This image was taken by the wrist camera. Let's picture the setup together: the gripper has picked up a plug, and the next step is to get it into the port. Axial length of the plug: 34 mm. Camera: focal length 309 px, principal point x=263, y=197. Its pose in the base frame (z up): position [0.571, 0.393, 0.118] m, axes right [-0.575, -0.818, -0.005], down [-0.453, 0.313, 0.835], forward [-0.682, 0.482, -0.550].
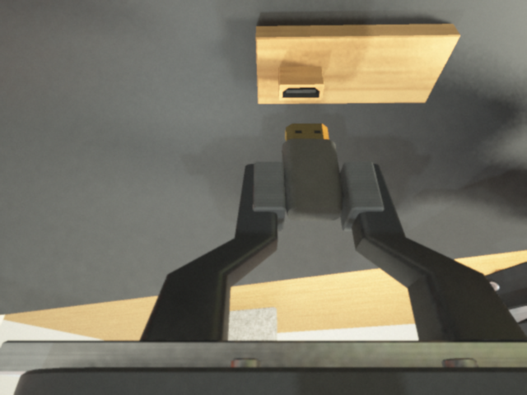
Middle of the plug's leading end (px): x=306, y=127
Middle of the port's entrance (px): x=301, y=92
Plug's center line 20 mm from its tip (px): x=310, y=174
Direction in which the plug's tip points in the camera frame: [0.01, -0.83, 0.56]
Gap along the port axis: 20.8 mm
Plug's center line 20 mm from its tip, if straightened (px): x=310, y=174
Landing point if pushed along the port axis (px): x=302, y=88

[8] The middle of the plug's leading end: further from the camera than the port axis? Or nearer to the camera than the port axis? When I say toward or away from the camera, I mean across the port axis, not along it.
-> Nearer

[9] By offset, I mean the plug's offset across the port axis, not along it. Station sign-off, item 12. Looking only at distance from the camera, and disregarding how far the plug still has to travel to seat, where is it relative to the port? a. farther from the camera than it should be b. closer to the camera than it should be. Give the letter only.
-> b

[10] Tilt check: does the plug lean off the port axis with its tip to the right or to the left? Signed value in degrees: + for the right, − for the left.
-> 0

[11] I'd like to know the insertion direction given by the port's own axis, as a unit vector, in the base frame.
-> [0.00, 0.00, -1.00]

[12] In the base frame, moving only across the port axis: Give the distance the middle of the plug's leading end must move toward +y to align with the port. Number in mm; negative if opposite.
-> 1.3

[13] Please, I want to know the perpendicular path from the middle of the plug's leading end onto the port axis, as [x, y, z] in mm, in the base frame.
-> [-1.4, 1.3, 0.0]

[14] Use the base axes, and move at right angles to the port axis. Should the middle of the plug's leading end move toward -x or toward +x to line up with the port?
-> -x
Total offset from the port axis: 1.9 mm
